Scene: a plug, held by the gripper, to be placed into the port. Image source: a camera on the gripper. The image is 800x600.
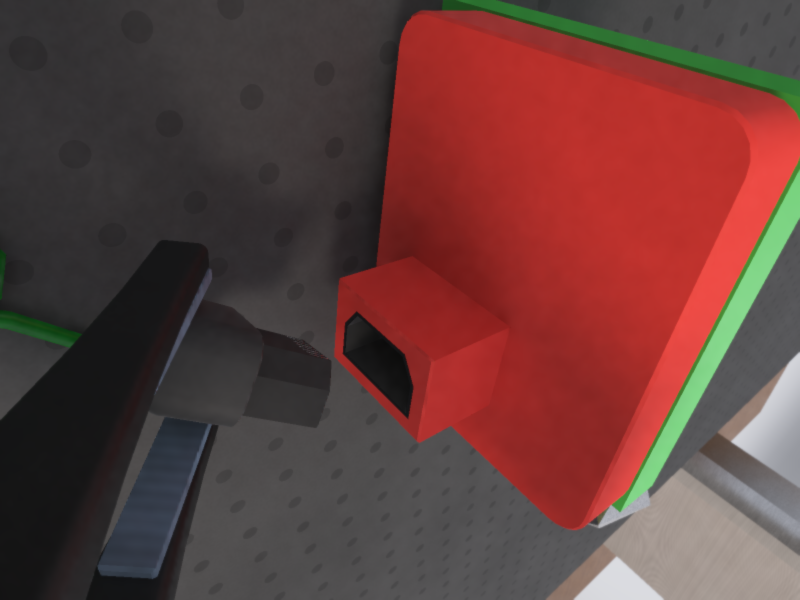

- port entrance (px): [376, 359]
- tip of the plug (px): [307, 378]
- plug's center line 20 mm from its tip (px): [198, 354]
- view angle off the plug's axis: 65°
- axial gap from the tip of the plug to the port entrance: 14.2 mm
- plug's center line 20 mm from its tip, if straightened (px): [200, 422]
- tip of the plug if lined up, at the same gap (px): [313, 385]
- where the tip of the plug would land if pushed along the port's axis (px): [370, 353]
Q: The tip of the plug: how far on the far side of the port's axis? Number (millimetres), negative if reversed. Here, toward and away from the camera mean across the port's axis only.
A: 1.2
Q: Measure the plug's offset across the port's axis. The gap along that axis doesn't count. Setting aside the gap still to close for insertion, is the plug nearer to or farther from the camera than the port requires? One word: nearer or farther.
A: farther
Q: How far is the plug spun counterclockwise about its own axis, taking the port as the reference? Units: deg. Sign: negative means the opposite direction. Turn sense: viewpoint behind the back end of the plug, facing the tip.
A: 20
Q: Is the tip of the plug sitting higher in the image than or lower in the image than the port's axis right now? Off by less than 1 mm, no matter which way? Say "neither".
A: higher
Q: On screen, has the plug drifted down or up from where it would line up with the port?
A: Up
